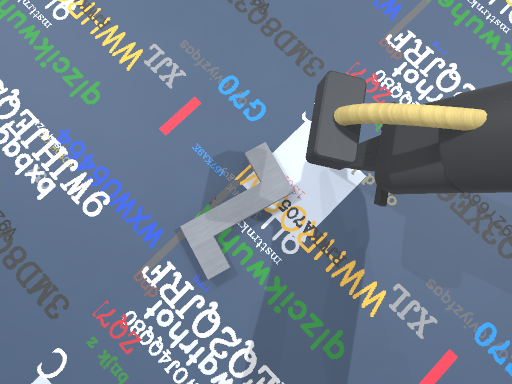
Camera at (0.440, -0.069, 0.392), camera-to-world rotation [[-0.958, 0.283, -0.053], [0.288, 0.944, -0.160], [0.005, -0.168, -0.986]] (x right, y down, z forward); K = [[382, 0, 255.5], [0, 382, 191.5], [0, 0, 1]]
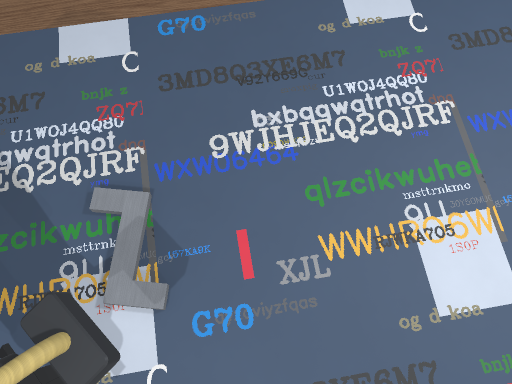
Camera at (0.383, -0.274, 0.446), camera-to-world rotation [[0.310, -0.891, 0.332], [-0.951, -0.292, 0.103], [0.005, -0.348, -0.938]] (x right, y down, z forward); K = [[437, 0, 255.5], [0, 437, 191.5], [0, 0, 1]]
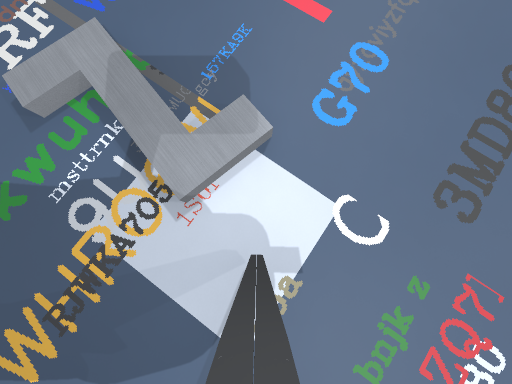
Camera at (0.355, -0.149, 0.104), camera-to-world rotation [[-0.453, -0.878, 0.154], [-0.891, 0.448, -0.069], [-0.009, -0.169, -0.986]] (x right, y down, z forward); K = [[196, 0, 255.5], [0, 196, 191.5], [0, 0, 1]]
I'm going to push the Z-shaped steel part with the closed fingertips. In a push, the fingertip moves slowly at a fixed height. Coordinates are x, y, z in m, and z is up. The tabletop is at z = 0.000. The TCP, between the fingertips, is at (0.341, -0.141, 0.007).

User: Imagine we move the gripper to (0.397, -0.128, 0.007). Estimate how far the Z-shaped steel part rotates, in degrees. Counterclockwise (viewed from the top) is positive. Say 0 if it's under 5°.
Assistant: 0

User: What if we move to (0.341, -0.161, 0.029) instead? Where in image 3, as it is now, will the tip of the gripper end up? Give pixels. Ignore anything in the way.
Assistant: (303, 244)

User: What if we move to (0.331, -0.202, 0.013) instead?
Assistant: (384, 218)
